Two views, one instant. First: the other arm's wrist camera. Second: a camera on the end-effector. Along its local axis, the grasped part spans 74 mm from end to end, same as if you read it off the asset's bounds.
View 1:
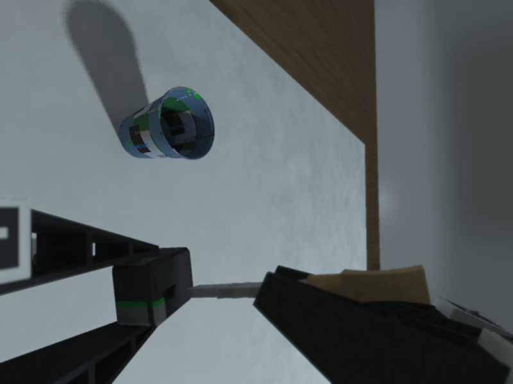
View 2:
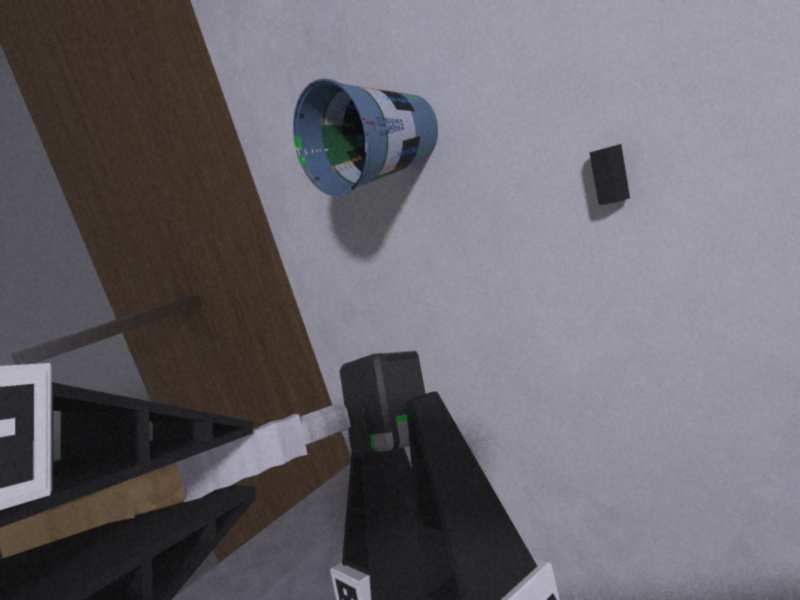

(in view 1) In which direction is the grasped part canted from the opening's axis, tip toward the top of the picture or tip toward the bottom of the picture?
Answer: Down
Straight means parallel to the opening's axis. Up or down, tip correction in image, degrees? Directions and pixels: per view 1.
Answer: Up 1.7°
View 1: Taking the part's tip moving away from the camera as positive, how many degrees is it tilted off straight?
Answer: 10.5°
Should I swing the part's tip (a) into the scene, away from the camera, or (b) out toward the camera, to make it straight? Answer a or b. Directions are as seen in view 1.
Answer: b
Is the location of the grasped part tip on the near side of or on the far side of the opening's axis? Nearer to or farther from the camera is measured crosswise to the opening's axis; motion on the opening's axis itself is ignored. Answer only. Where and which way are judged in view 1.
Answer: Far side
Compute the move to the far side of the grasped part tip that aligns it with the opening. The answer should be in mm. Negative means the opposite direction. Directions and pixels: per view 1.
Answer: -2.6
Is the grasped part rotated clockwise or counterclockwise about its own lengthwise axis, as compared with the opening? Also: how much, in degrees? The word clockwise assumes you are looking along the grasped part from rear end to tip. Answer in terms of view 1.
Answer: Clockwise, 9.3°
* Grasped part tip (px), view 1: [192, 291]
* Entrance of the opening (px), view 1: [169, 293]
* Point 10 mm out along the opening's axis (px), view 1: [195, 293]
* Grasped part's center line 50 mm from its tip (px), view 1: [332, 286]
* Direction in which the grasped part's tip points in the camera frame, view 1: [-0.90, 0.17, 0.41]
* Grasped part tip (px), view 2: [345, 416]
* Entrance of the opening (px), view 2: [368, 422]
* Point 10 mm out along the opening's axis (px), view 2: [338, 428]
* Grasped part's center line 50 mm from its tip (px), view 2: [147, 491]
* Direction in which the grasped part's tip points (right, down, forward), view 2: [0.79, -0.18, 0.58]
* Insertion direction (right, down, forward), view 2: [0.78, 0.00, 0.63]
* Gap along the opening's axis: 7.4 mm
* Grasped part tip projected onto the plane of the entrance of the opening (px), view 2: [367, 412]
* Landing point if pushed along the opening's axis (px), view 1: [173, 291]
